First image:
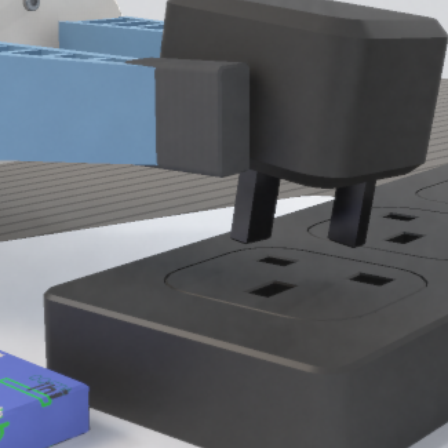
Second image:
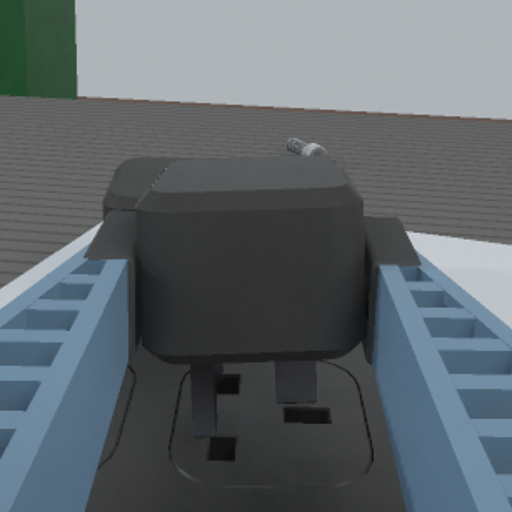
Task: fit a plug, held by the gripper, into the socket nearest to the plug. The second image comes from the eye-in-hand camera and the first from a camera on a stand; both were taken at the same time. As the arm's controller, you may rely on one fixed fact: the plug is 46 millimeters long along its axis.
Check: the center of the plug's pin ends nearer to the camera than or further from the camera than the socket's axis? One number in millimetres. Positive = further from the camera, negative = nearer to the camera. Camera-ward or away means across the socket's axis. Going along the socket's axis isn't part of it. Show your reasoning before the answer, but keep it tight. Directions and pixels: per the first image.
The first image: tip at (272,234), socket at (293,279)
The second image: tip at (258,401), socket at (270,414)
Let g be the gap along the axis, d the offset away from the first image's camera, and s the offset to the right in the first image
s ≈ -4.1 mm
In the first image it looks 8.9 mm out along the axis: 0.96 g + 0.28 d = 8.9
In the second image it looks -2.6 mm across the axis (right is positive): -0.8 d - 0.6 s = -2.6
Solving: g = 7.4 mm, d = 6.3 mm
Answer: 6.3
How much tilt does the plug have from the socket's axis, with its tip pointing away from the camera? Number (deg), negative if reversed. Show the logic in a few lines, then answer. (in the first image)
If it were straight, the plug would be seen about 76° from end-on
It's seen about 74° from end-on
Its top leans 76 - 74 = 2° nearer to the camera, so its tip points further from the camera
Answer: 2
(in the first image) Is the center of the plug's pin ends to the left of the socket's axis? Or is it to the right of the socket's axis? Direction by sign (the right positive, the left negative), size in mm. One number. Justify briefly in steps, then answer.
Tip at (272,234), socket at (293,279)
Gap along the axis ≈ 7.5 mm
Pushed straight in, it lands at (272,270)
Its miss has a component of 20.9 px to the left
Scale that way ≈ 5.13 px/mm
Offset = 20.9 / 5.13 = 4.1 mm
Answer: -4.1
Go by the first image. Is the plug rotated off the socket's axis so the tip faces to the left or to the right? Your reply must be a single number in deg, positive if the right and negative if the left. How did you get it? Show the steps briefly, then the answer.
Tip at (272,234)
30 mm back along its center line: (296,85)
If it were straight, that would be at (273,83)
The difference has a component of 22.8 px to the right
At about 5.25 px/mm, that's 22.8 / 5.25 = 4.3 mm
Its top leans asin(4.3 / 30) = 8° that way, so its tip points to the left
Answer: -8
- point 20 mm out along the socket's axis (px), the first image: (294,178)
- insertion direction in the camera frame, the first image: [0.03, 0.98, 0.20]
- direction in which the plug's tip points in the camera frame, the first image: [-0.11, 0.96, 0.25]
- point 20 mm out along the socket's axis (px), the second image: (273,326)
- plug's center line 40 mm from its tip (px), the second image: (251,201)
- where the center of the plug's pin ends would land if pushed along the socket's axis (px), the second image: (257,434)
